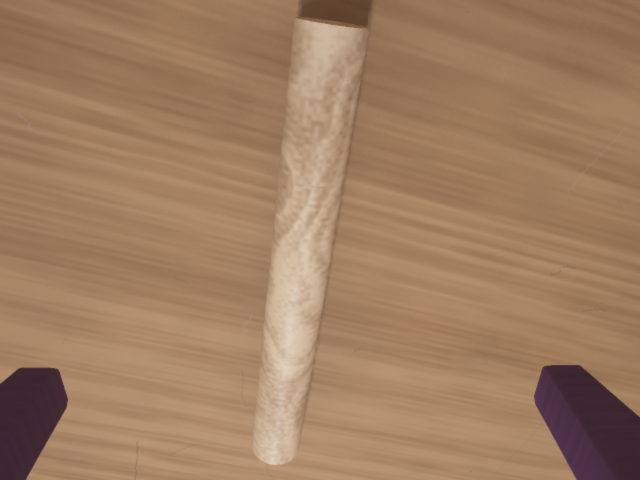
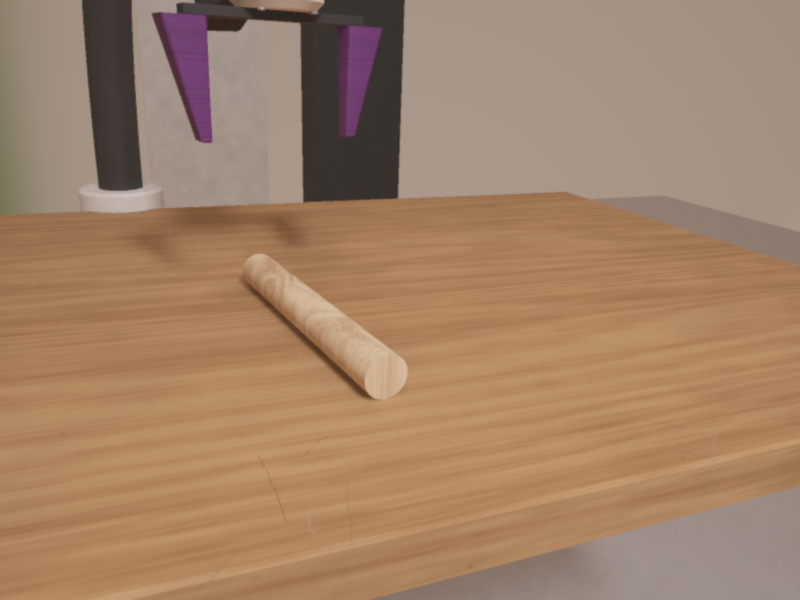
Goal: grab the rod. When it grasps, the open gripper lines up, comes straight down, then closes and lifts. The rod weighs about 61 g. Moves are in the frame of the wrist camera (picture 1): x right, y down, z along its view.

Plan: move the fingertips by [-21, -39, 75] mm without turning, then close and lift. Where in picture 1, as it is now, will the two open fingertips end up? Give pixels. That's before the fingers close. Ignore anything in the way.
[119, 208] and [383, 210]

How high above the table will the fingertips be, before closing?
32 mm

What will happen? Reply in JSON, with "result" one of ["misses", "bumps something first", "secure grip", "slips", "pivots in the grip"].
{"result": "misses"}
